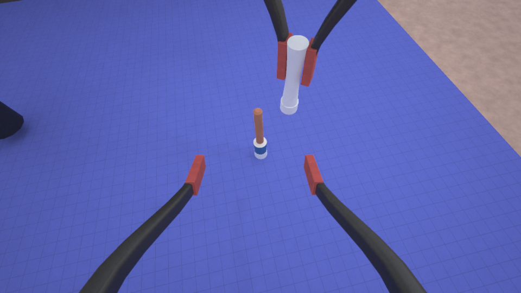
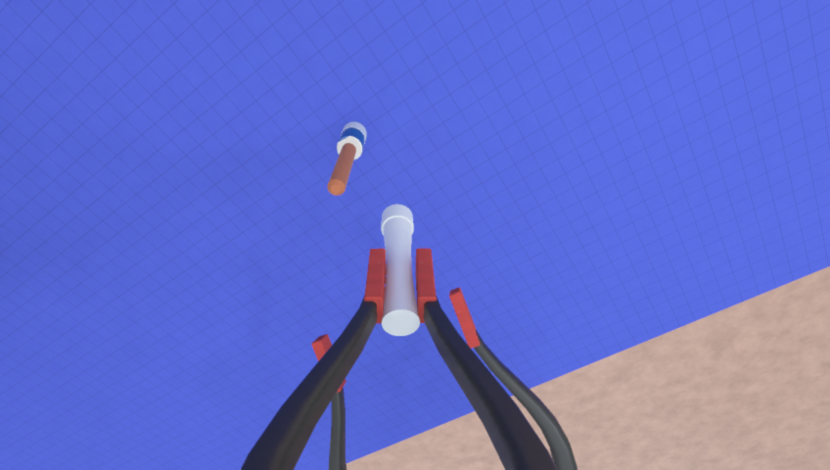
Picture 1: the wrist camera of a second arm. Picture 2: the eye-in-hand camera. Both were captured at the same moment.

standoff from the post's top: 20 mm
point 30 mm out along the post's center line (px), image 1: [255, 85]
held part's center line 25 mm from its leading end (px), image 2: [398, 252]
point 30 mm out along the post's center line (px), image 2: [324, 221]
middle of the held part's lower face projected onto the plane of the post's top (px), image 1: [287, 122]
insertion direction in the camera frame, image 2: [-0.01, -0.52, 0.85]
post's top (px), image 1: [257, 110]
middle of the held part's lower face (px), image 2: [397, 217]
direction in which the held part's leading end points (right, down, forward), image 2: [-0.05, -0.58, 0.81]
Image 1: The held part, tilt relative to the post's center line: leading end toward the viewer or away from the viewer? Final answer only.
away
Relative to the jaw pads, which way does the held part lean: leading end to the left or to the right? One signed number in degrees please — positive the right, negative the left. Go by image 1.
-1.7
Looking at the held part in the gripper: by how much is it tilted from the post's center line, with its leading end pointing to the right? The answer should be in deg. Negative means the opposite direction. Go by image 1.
-0.9
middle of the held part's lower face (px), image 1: [288, 107]
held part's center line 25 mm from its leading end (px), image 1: [291, 86]
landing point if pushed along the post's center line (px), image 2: [398, 197]
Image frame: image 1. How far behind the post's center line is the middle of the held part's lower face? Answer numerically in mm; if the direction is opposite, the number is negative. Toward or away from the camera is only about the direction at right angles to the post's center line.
-14
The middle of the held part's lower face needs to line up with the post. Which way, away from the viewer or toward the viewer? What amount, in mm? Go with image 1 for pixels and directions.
14 mm away
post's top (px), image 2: [335, 189]
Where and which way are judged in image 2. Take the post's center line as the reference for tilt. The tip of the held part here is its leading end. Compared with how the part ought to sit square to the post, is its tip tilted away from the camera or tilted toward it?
Toward it
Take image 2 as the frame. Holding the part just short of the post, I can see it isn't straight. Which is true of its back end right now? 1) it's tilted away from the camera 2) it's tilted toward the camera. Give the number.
1
